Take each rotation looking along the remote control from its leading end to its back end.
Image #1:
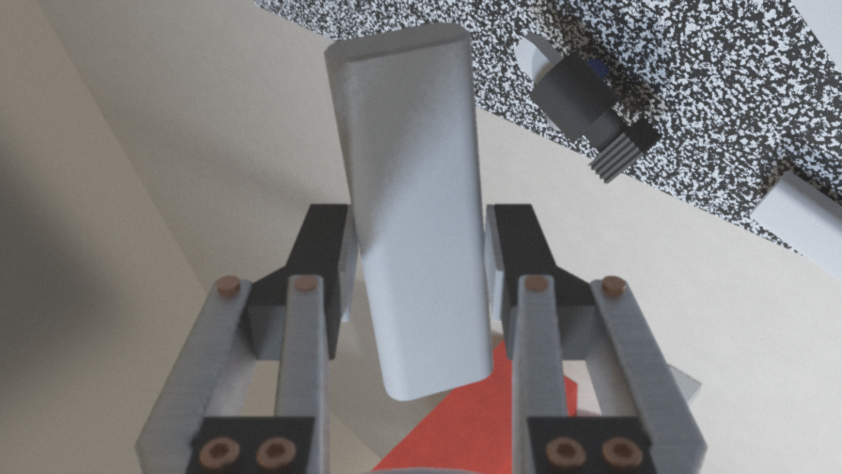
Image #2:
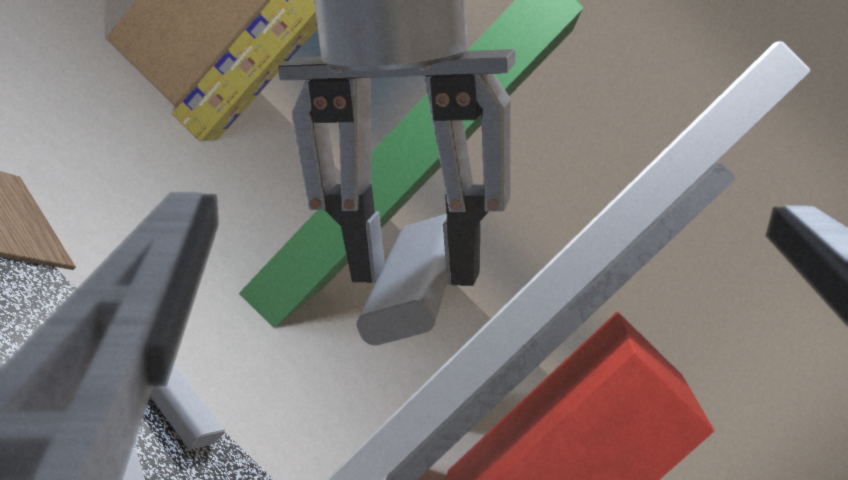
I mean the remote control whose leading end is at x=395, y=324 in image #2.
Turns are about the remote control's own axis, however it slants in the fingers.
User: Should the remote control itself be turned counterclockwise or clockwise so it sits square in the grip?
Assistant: clockwise
